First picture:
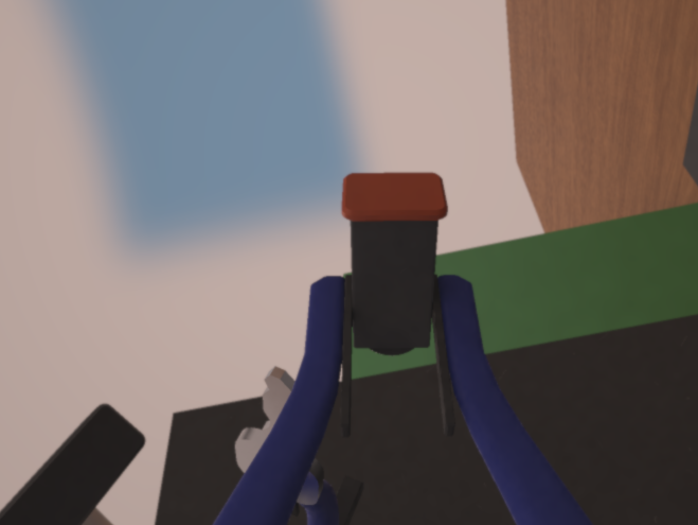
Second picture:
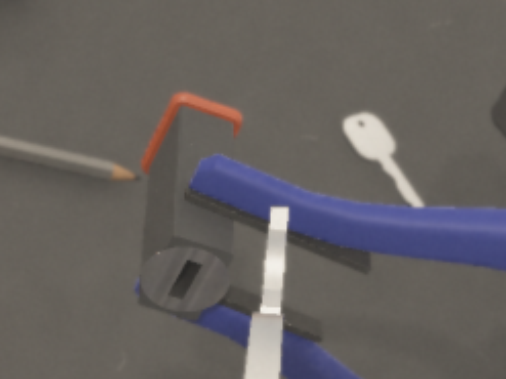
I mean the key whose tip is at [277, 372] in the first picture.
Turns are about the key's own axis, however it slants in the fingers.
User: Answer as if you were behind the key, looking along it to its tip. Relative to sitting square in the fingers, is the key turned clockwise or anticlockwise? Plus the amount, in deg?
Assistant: Clockwise, 0.3°
